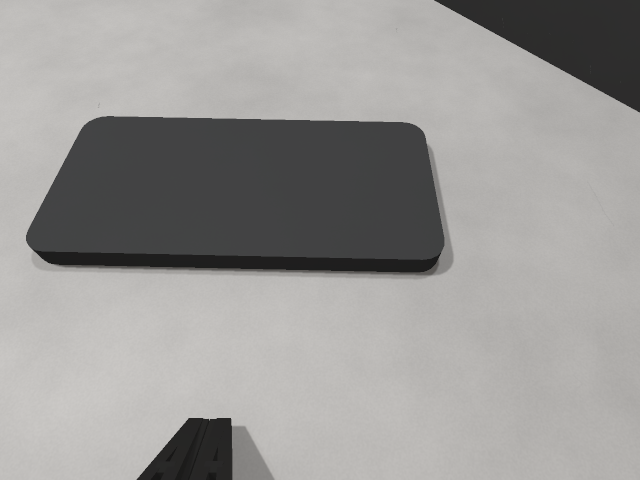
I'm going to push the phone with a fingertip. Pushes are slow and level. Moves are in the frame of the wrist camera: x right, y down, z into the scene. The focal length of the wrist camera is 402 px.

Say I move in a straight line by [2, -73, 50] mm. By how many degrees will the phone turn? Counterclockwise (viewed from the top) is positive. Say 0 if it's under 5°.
0
